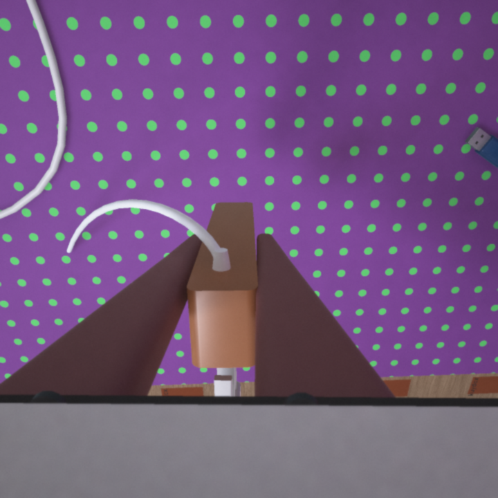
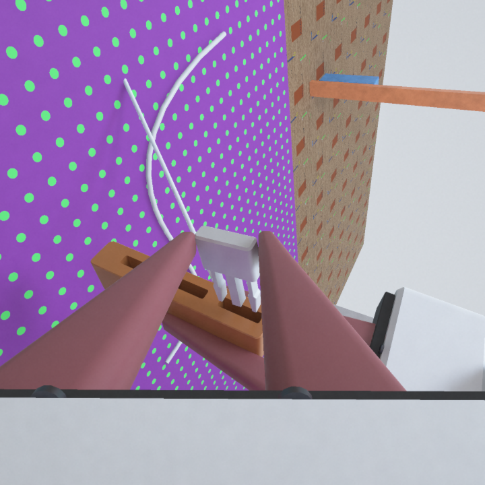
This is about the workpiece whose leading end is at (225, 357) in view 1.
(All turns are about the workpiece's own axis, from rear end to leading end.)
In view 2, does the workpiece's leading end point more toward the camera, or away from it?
Away
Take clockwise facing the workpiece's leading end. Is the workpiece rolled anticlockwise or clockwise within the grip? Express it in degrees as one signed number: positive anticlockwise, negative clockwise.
25
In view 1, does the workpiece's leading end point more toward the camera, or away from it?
Toward
